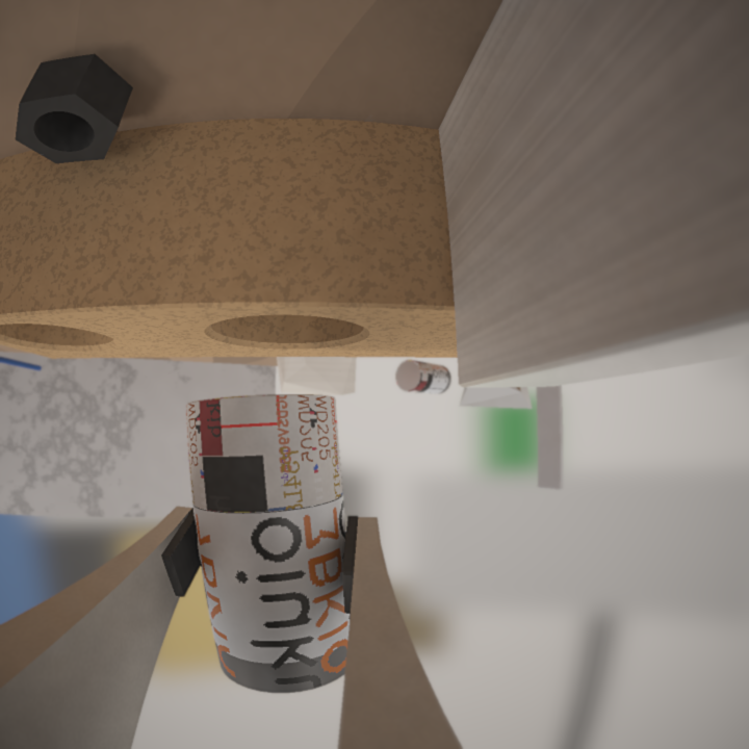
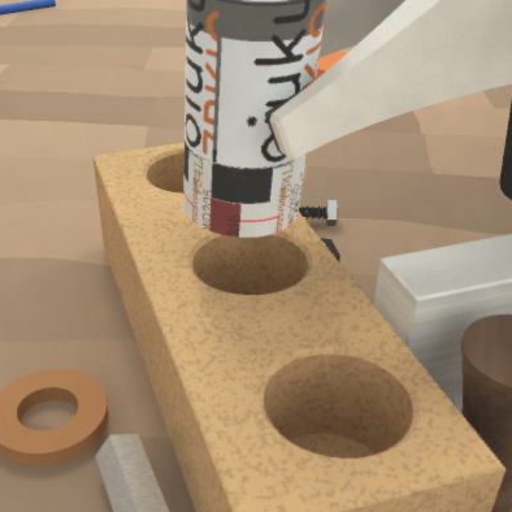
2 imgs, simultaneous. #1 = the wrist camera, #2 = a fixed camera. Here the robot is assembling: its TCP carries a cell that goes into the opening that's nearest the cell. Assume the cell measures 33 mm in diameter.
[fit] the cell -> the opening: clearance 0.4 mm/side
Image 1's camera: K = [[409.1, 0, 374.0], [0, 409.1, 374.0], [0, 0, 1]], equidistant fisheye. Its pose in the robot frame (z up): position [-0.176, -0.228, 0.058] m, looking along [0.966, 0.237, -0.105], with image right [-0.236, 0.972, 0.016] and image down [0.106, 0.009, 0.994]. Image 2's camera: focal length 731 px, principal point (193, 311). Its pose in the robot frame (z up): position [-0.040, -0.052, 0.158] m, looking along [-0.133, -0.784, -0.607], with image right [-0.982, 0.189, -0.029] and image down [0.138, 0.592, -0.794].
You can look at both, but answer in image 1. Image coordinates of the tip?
(260, 401)
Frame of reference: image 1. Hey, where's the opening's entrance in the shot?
(287, 335)
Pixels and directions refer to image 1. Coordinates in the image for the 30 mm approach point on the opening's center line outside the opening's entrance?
(287, 472)
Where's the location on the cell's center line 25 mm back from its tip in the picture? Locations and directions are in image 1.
(269, 514)
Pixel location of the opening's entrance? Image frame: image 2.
(249, 258)
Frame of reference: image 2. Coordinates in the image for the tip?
(241, 206)
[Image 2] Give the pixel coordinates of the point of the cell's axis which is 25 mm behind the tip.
(246, 125)
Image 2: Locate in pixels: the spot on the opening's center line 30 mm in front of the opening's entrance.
(251, 164)
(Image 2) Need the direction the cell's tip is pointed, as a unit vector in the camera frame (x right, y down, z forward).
[-0.02, 0.77, 0.64]
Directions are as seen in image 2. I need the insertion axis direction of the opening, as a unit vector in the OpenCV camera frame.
[0.03, 0.79, 0.61]
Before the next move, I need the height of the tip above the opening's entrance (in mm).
14.5
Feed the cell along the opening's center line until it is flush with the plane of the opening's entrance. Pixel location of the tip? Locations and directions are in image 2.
(240, 248)
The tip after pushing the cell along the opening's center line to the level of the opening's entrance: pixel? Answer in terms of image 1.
(261, 336)
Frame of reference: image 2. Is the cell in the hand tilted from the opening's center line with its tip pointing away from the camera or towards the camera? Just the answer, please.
away
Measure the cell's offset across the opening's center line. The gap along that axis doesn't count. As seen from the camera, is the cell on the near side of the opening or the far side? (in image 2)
far
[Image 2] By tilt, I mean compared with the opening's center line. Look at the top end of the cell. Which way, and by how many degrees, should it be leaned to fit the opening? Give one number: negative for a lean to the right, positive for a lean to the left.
+3°
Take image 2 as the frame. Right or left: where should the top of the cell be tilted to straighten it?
left
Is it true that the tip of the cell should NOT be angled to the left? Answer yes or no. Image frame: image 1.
yes
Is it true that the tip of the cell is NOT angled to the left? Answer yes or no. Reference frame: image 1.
no
